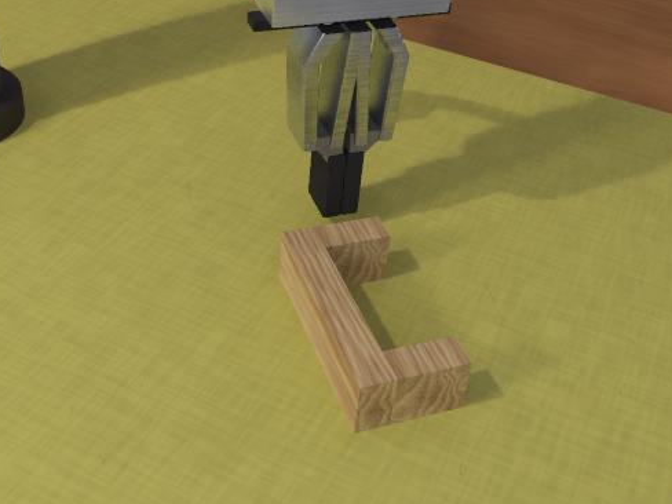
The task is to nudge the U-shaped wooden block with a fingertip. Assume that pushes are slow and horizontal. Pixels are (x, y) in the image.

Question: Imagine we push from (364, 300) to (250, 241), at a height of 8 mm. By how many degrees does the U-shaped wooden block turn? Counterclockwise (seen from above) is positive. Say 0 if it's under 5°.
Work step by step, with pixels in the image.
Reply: In the image, it goes mostly left.
The center of mass is at (352, 318). Projected to the push's height, it's at (351, 327).
The push's line passes above the center of mass.
Pushing left, above the center of mass, turns it counterclockwise.
Answer: 31
